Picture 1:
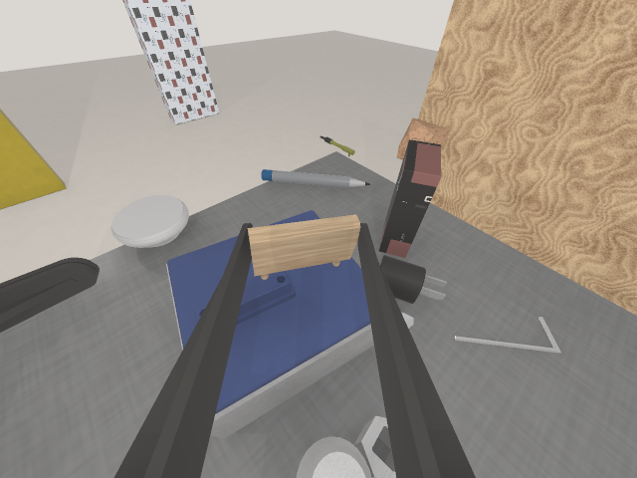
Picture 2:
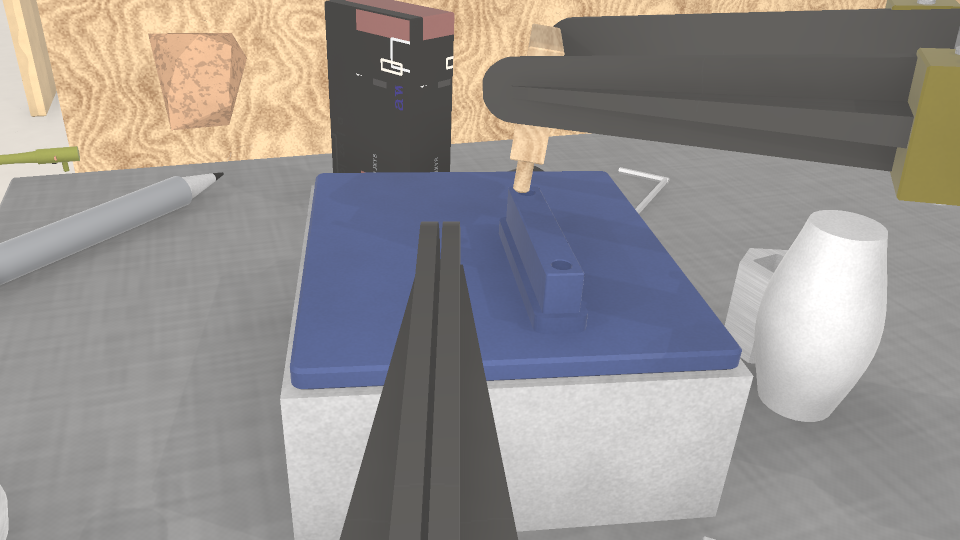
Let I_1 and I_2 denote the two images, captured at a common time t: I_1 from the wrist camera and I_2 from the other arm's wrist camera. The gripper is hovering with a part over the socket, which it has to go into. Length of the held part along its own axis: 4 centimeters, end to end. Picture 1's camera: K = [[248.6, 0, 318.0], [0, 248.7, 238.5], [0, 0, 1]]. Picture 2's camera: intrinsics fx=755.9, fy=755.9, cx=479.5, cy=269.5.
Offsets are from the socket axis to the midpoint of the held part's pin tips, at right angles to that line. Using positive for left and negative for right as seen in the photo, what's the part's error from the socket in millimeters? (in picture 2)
+7 mm

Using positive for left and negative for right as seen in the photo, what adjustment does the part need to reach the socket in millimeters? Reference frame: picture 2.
-7 mm

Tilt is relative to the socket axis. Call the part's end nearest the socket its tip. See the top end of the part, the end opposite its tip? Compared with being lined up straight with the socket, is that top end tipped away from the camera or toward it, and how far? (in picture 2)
Away from the camera, 5 degrees.

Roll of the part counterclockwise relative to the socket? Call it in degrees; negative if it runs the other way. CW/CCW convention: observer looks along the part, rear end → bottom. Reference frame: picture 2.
-13

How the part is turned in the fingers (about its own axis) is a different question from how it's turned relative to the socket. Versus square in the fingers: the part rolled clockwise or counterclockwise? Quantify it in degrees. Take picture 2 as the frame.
16° counterclockwise

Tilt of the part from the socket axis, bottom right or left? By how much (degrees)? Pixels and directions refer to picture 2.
5° left

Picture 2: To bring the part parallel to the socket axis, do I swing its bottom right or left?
Right

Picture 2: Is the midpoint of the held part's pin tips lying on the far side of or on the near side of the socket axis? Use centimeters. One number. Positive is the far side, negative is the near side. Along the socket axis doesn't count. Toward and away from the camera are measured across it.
3.5

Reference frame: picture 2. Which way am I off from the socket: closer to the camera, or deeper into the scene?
Deeper into the scene.
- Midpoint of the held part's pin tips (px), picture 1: (301, 269)
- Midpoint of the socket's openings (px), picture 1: (244, 294)
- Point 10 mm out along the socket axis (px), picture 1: (241, 285)
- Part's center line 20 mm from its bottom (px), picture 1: (304, 250)
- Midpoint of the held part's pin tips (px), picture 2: (523, 168)
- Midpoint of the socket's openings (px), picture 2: (542, 224)
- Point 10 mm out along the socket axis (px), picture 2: (545, 190)
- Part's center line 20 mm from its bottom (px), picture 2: (534, 104)
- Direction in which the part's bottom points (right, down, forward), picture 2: [-0.15, 0.90, 0.41]
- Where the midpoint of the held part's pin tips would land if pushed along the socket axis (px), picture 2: (522, 175)
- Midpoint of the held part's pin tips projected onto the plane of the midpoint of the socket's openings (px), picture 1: (301, 272)

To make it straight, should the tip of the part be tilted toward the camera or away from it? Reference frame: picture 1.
The tip should be tilted 5° toward the camera.

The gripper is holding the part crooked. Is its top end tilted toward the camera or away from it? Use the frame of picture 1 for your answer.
toward
